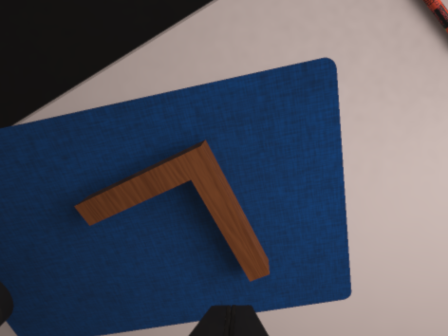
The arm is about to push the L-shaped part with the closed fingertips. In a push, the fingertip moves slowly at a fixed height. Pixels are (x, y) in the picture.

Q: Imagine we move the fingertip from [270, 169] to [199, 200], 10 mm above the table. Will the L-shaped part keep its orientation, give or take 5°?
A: Yes.
